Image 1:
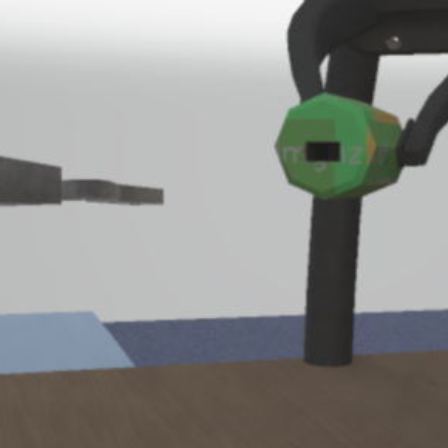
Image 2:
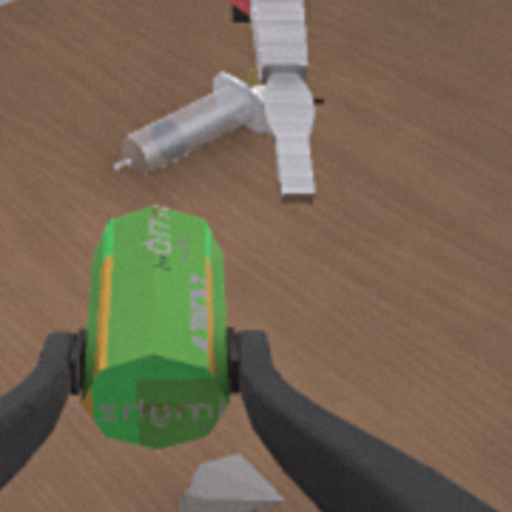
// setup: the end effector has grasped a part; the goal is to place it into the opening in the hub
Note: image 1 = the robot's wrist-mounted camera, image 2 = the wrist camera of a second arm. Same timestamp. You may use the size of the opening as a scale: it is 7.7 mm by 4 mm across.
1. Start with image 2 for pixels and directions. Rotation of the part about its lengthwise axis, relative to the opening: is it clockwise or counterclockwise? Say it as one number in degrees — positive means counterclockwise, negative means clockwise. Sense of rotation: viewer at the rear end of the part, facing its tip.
2
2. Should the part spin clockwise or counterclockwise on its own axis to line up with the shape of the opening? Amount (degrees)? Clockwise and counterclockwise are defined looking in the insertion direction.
clockwise, 2 degrees
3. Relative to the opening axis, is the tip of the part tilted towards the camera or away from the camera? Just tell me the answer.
away
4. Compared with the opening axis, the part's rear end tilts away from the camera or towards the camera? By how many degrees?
towards, 4 degrees
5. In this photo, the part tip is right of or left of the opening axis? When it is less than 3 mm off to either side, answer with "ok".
right
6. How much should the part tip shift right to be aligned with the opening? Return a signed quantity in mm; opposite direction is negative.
-27.4
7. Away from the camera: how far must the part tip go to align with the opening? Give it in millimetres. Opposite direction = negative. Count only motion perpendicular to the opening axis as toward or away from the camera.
-11.4
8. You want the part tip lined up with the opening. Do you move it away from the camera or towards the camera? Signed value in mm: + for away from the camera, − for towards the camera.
-11.4
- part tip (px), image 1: [149, 197]
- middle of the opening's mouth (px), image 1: [322, 151]
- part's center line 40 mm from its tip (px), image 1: [35, 186]
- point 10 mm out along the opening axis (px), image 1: [308, 150]
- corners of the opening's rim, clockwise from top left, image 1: [306, 142], [339, 142], [339, 160], [306, 160]
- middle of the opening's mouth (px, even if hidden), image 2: [157, 254]
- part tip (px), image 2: [297, 198]
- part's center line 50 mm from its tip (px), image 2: [281, 50]
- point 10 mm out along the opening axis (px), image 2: [157, 218]
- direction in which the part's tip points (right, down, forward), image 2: [0.00, 0.76, -0.65]
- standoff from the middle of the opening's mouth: 26.7 mm
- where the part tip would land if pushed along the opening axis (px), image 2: [308, 290]
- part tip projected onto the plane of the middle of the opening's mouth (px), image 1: [203, 194]
